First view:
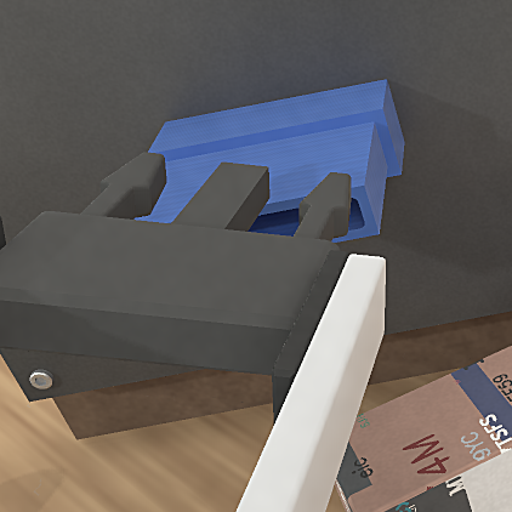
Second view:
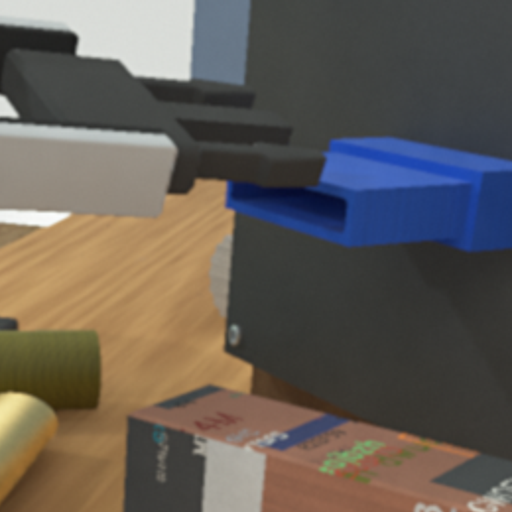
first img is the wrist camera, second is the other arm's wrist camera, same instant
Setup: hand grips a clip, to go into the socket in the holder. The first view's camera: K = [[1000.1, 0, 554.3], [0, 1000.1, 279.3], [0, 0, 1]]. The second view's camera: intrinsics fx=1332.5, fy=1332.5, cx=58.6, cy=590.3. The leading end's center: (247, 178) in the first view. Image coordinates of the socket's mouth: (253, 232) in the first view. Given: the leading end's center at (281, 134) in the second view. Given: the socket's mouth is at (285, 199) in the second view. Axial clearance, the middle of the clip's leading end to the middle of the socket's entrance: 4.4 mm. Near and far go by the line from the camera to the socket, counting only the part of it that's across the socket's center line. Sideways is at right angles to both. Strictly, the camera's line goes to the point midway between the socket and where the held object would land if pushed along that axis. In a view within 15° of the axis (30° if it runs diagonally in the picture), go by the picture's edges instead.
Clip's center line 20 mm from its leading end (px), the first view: (200, 241)
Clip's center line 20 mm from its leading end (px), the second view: (170, 125)
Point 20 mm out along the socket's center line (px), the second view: (183, 206)
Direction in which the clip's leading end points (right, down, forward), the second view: [0.93, -0.05, 0.35]
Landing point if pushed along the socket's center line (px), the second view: (304, 133)
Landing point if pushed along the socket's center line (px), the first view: (252, 165)
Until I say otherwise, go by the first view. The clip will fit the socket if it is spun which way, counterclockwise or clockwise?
counterclockwise
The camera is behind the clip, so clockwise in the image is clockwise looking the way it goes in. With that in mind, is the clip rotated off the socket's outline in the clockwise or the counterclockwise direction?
It's rotated off in the clockwise direction.
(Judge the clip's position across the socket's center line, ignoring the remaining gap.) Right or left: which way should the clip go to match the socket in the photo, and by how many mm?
Right, 3.4 mm
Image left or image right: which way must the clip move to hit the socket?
Image right
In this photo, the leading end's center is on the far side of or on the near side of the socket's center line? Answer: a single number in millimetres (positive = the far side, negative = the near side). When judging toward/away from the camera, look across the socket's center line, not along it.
-11.1
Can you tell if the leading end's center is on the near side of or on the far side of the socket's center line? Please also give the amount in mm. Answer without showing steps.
Near side, 11.1 mm
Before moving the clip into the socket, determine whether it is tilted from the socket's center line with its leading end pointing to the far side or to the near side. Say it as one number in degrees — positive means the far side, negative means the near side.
1
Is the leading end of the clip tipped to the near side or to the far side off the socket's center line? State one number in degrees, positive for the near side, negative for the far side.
-1
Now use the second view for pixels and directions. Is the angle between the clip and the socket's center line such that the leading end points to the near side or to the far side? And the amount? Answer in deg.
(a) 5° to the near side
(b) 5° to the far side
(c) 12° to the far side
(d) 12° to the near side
a
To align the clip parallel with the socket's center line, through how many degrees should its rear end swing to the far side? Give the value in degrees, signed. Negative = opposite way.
-5
